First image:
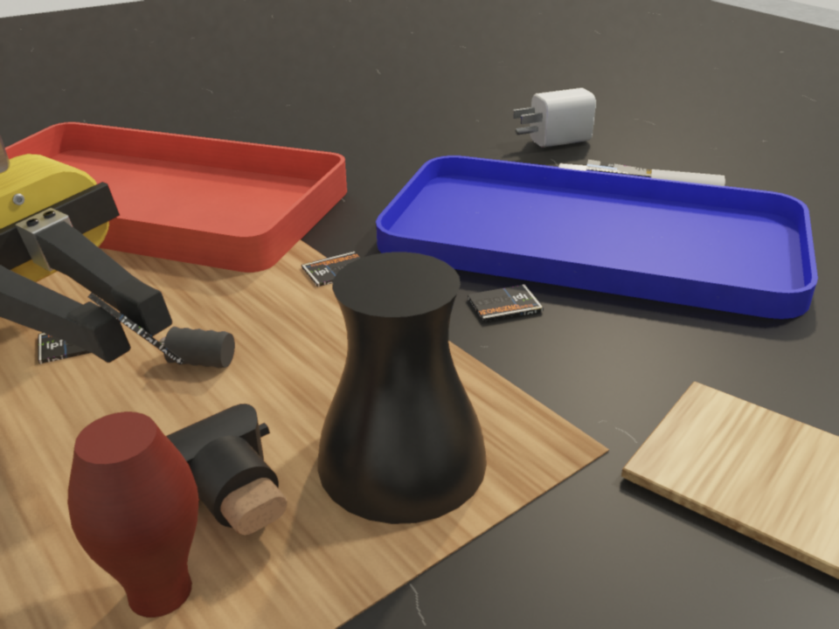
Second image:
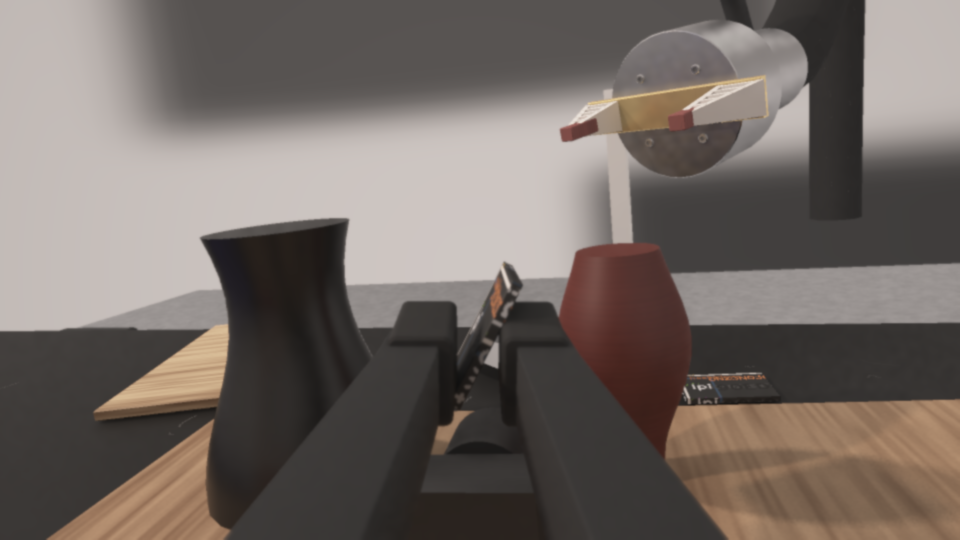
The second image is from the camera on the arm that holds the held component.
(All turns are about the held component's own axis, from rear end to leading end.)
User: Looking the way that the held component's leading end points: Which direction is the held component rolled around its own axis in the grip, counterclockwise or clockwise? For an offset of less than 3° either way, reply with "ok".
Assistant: Clockwise

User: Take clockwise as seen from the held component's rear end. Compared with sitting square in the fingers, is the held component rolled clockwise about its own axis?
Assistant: Yes

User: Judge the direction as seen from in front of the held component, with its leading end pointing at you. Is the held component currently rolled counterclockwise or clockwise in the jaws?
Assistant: Counterclockwise

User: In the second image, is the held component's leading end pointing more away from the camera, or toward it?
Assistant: Away

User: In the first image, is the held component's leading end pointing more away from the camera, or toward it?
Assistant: Toward

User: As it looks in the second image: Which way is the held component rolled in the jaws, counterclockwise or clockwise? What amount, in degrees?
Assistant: 26° clockwise
